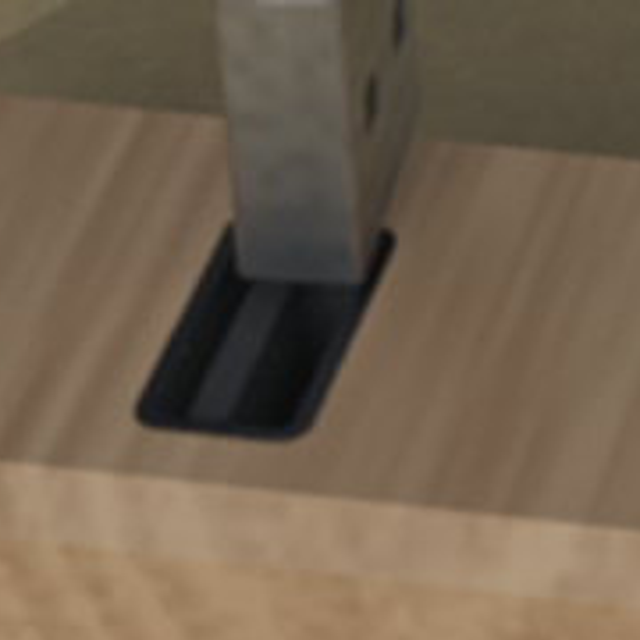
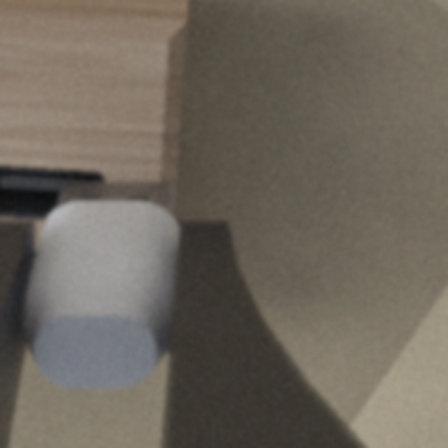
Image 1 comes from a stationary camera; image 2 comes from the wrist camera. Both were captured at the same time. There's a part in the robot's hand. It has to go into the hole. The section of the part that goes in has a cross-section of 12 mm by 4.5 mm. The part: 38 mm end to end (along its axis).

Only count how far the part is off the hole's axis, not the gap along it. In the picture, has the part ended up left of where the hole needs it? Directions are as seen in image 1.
No
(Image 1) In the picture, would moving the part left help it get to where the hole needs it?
Yes
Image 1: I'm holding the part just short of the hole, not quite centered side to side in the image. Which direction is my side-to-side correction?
Leftward.
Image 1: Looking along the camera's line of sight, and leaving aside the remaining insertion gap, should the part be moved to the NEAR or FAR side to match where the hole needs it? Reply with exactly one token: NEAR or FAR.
NEAR
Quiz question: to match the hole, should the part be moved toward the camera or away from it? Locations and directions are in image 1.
Toward it
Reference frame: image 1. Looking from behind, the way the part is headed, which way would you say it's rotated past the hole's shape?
Counterclockwise.
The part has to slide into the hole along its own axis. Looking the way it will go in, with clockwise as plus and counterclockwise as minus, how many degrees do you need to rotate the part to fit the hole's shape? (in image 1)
+4°
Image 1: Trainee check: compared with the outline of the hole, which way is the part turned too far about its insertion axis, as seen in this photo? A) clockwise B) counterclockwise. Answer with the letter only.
B
